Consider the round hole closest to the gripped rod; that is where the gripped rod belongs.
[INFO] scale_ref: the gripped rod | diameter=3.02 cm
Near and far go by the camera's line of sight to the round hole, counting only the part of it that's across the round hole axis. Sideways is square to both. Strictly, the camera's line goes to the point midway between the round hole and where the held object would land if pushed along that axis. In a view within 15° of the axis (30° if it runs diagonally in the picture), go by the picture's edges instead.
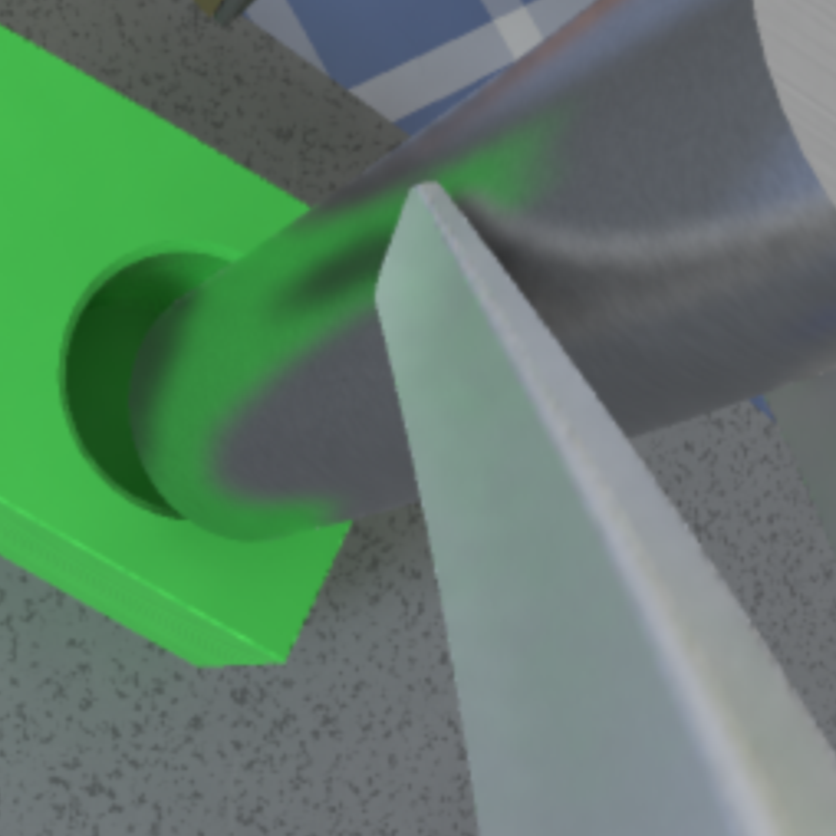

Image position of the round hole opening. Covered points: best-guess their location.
x=195, y=378

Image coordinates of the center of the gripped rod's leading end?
x=251, y=408

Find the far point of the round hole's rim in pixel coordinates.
x=301, y=323

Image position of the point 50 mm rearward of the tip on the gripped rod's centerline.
x=499, y=291

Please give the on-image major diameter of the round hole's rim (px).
265 px

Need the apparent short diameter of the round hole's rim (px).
244 px

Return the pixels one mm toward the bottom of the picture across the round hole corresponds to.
8.7

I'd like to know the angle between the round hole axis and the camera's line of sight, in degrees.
23°

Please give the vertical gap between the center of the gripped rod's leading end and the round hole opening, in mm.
2.7 mm

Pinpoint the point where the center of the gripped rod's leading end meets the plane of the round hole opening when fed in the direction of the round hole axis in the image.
x=243, y=412

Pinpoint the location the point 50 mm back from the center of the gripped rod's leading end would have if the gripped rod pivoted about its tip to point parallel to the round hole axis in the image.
x=468, y=301

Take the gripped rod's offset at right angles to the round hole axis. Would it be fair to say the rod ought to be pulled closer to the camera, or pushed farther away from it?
pulled

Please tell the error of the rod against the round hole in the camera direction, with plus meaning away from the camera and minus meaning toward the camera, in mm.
+3.4 mm

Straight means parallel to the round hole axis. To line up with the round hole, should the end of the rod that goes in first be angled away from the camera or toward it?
away

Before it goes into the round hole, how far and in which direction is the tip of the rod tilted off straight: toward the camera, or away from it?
4° toward the camera
